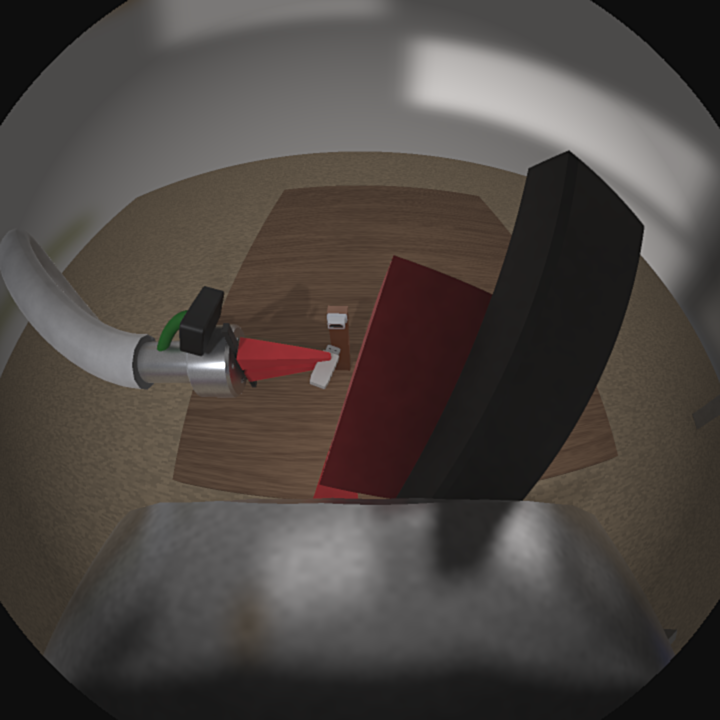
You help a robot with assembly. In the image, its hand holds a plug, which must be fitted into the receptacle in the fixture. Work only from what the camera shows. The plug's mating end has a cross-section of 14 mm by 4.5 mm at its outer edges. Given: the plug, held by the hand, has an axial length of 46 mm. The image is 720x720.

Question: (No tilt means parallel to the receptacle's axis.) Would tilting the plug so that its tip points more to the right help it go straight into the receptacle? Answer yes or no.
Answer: no
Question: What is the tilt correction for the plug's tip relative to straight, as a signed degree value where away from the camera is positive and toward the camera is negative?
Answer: +4.8°
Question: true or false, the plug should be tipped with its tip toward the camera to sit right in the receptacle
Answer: false
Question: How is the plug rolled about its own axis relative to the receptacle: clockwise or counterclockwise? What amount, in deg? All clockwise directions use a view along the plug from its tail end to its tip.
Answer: Unclear from this view: probably between 25.0 deg clockwise and 3.0 deg counterclockwise. A closer look or another angle would help.
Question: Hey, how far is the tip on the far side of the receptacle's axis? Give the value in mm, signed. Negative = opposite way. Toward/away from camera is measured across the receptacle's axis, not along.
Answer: 5.1
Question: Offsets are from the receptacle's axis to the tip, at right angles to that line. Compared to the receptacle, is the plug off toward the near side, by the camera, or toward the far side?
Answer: Toward the far side, 5.1 mm.
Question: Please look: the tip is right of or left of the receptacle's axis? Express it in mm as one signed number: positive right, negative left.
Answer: 0.8
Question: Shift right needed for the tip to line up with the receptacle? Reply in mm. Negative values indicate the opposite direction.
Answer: -0.8
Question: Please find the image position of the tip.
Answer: [334, 347]
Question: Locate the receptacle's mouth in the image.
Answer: [336, 325]
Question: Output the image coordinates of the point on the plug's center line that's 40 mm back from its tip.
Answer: [319, 380]
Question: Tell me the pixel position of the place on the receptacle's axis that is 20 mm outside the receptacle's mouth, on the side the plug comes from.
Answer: [334, 340]
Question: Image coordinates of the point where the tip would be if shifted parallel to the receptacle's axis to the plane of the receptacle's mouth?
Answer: [336, 329]
